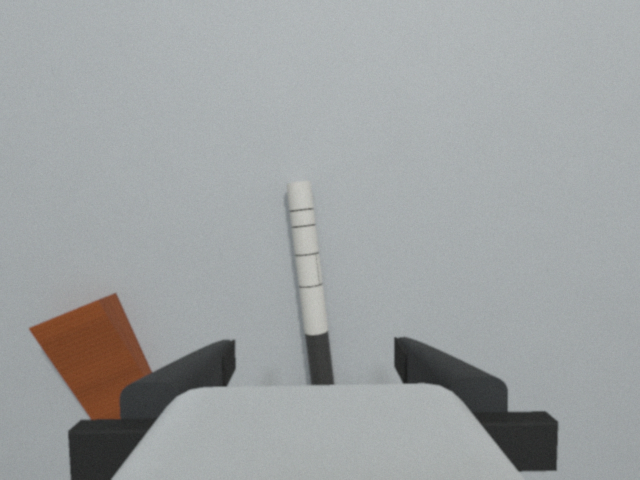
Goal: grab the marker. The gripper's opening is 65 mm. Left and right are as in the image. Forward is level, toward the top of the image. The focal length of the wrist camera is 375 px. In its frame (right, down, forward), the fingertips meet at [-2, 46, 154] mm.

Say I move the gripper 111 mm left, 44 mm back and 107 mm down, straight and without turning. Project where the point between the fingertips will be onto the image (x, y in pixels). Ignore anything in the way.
[156, 359]

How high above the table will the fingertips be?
-1 mm

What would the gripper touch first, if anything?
The wedge

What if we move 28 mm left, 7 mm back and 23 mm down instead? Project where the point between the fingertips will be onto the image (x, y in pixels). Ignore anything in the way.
[256, 349]

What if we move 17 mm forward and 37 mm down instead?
[314, 293]
